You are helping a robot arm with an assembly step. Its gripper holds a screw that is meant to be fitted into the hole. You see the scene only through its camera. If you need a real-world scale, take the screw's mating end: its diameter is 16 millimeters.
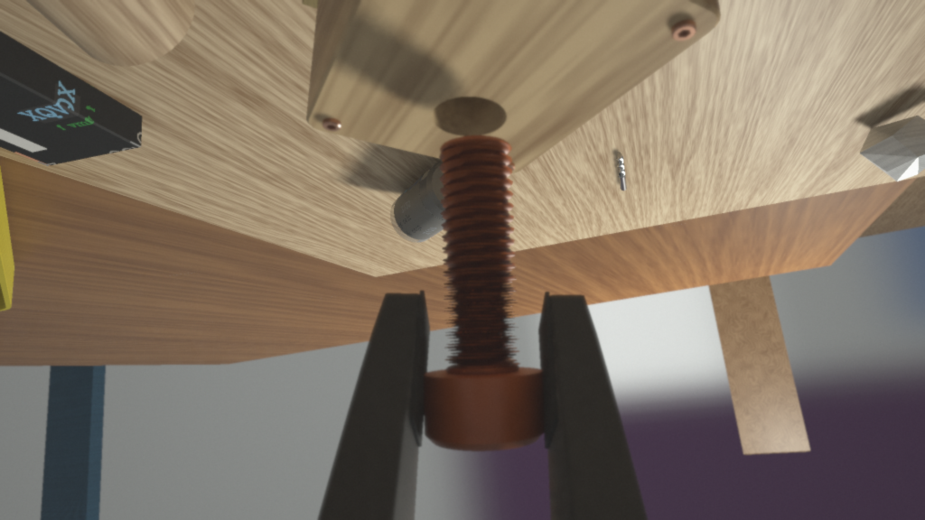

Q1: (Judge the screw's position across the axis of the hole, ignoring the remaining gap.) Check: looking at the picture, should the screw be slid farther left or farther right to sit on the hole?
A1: Farther left
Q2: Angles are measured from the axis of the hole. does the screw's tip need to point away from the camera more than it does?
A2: yes
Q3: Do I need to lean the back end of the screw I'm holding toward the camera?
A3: Yes.
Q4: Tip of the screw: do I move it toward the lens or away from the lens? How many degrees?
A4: Away from the lens, 10°
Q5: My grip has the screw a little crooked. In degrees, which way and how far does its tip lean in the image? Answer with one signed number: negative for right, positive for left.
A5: 2°
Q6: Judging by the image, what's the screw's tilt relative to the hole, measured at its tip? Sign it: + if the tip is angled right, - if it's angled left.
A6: -2°
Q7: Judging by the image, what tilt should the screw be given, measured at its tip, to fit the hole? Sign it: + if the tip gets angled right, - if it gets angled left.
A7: 2°
